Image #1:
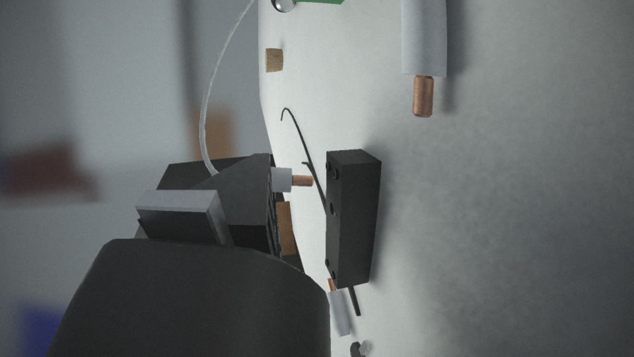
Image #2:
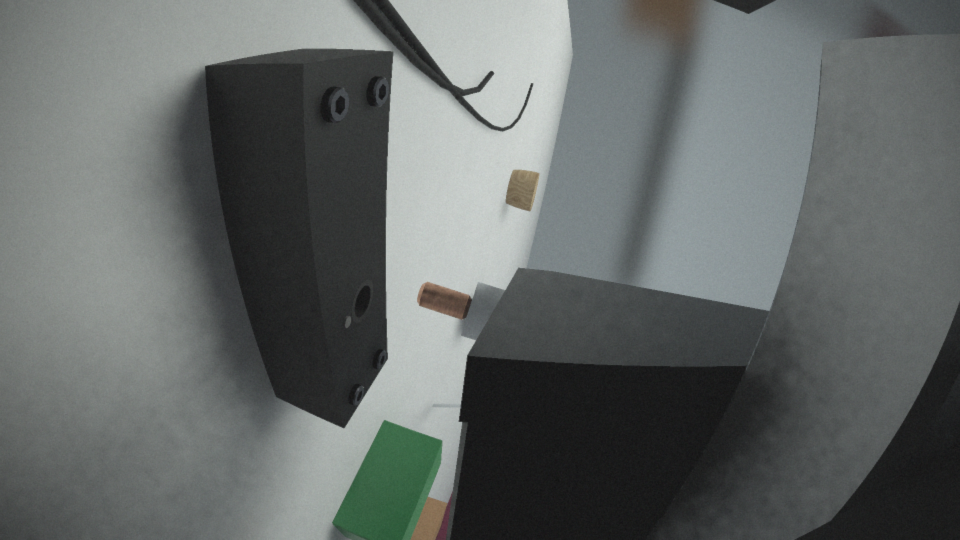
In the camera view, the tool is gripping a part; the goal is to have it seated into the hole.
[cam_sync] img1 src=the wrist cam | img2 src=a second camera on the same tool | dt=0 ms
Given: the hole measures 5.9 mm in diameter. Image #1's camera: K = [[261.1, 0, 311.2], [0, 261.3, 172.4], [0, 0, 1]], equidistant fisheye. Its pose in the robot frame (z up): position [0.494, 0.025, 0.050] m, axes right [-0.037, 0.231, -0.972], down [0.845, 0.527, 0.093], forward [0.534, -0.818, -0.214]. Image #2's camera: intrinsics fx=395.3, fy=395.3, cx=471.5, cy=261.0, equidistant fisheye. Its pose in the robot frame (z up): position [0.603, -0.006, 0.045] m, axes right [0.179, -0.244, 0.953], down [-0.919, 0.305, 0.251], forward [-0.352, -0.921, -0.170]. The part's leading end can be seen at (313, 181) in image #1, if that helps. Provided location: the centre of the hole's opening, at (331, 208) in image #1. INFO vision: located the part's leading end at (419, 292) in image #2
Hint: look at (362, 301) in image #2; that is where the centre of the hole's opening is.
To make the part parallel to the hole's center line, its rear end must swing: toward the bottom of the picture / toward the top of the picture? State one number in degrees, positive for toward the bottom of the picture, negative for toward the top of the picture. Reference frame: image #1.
8
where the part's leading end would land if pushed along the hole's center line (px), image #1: (322, 180)
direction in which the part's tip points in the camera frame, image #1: [0.98, 0.05, 0.17]
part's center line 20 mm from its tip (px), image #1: (272, 179)
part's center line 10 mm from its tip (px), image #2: (464, 307)
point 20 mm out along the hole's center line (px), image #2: (472, 335)
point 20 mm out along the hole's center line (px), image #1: (288, 213)

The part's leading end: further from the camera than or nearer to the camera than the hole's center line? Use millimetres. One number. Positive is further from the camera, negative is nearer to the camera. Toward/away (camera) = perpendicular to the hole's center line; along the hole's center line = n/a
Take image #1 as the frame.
11.0

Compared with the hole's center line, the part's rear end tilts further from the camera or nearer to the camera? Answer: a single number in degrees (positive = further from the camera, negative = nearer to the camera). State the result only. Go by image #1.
2

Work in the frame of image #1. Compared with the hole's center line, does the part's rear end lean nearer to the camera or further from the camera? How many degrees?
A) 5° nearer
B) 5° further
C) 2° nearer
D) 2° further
D
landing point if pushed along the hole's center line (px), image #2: (399, 286)

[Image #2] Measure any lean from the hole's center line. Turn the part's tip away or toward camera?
away
